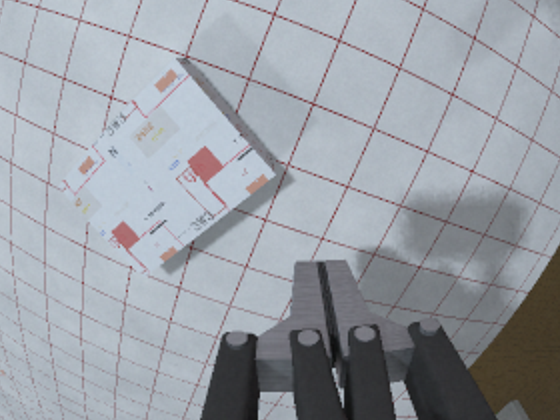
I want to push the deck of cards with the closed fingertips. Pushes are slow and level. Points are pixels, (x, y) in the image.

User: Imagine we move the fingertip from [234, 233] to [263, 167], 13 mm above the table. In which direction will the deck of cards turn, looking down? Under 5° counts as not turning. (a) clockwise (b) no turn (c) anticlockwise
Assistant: c
